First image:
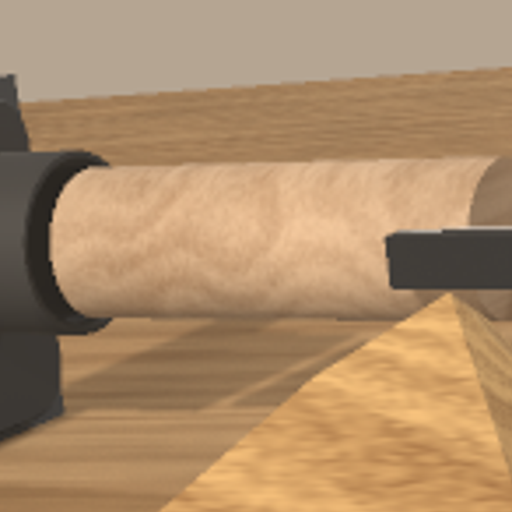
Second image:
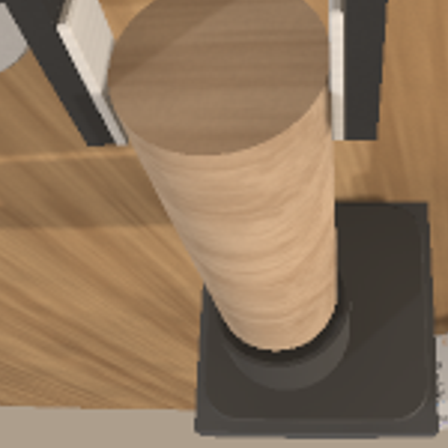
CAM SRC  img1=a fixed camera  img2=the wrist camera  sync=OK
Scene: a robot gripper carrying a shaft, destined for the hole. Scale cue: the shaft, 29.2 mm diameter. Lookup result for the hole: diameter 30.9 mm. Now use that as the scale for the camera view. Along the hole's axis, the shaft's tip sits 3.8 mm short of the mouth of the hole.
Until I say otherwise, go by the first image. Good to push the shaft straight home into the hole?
Yes. It's lined up and straight, so guide it straight in.
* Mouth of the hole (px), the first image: (81, 243)
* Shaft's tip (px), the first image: (97, 243)
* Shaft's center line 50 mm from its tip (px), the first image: (310, 241)
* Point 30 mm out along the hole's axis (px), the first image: (206, 242)
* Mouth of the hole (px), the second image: (278, 297)
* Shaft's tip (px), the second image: (277, 292)
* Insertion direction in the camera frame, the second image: [0.01, 0.39, 0.92]
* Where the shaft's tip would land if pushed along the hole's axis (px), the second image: (278, 297)
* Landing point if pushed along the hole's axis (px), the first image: (81, 243)
